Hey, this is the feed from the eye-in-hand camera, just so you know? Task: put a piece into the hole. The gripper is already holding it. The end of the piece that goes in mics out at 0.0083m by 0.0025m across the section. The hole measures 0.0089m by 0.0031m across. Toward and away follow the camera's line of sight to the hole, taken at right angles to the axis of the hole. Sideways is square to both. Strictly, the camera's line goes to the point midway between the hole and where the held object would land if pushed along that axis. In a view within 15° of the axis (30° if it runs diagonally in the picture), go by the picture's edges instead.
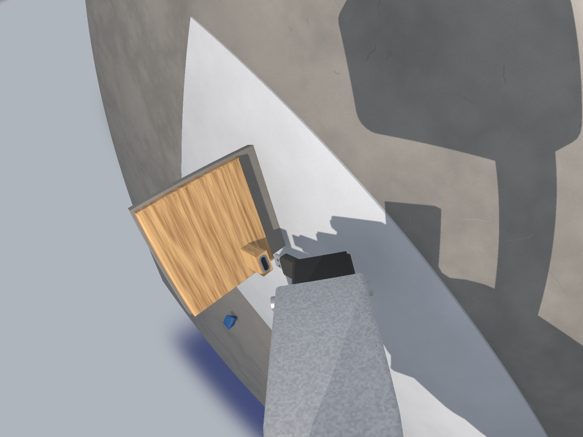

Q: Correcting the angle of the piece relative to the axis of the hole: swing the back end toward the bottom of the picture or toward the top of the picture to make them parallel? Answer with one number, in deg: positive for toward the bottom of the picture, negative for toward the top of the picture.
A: 0

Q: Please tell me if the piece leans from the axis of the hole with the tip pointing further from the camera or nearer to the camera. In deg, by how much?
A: 0 degrees

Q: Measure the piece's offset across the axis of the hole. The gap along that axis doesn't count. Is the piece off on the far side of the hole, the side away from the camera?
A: Yes

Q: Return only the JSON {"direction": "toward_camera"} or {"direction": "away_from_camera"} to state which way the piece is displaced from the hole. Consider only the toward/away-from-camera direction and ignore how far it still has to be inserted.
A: {"direction": "away_from_camera"}

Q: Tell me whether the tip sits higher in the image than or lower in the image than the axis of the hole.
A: higher

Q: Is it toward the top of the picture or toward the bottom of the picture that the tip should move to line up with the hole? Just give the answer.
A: down
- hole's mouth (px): [264, 263]
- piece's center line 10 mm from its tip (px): [288, 266]
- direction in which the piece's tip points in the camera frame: [-0.66, -0.21, 0.73]
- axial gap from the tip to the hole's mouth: 3.8 mm
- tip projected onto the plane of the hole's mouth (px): [272, 257]
